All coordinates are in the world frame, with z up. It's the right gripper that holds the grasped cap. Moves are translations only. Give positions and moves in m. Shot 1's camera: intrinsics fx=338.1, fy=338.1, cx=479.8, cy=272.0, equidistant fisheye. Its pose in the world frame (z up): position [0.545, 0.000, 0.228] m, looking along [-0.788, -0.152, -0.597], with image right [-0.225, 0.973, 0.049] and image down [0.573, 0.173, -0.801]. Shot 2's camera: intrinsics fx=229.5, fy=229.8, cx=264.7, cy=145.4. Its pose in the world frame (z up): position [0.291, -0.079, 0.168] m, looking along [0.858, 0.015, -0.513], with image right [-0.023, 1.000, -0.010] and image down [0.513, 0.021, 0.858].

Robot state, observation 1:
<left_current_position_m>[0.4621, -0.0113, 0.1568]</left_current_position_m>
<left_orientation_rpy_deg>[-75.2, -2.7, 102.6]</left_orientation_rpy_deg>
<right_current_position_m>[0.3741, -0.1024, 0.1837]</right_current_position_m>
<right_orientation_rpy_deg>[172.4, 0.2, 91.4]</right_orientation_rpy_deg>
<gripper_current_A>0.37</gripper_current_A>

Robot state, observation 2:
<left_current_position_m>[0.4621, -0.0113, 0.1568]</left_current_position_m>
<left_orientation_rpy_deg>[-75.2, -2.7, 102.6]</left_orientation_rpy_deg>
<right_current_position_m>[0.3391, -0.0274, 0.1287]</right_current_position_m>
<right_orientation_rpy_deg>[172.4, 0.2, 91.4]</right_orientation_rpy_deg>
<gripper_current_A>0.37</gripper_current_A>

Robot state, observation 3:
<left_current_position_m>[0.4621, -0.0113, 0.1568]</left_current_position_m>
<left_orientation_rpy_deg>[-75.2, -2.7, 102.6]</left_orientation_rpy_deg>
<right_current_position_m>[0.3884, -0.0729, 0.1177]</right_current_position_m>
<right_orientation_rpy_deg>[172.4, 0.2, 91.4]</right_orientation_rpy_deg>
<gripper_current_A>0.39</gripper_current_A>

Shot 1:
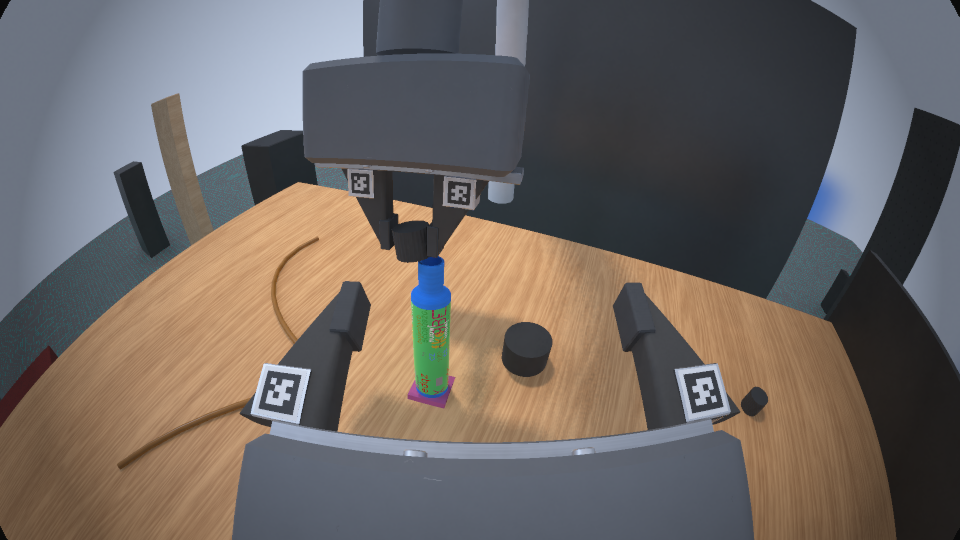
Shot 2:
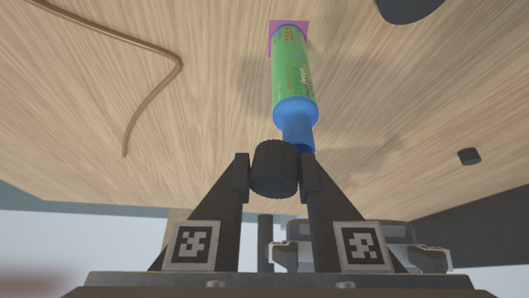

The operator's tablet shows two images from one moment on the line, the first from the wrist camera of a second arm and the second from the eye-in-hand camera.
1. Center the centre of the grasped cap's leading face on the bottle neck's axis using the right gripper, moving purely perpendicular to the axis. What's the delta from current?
[0.0003, 0.0108, 0.0000]
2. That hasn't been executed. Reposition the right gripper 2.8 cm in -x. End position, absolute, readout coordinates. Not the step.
[0.3604, -0.0729, 0.1177]
